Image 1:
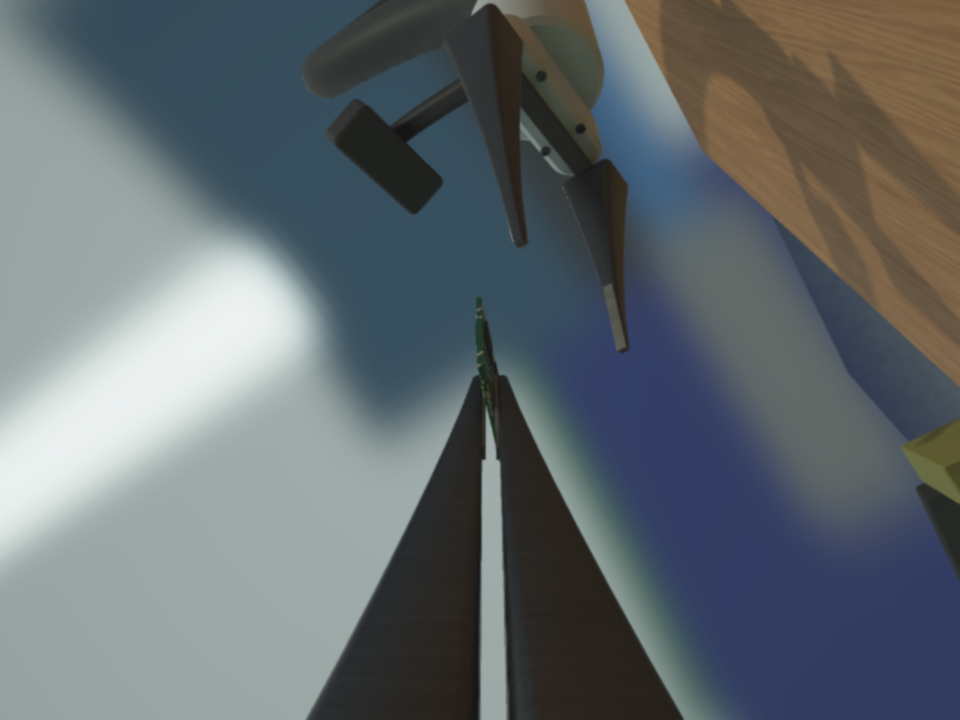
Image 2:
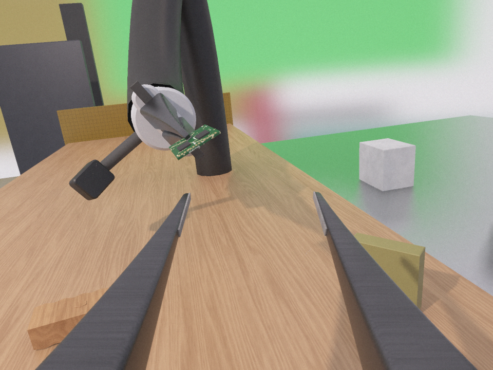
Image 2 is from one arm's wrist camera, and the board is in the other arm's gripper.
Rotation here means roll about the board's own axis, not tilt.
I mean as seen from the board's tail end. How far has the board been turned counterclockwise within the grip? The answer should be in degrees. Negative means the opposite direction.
10.3
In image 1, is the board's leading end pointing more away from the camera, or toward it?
Away
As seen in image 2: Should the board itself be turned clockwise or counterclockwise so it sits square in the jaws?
Counterclockwise
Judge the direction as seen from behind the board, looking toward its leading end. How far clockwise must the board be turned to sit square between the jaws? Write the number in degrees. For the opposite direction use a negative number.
10.3
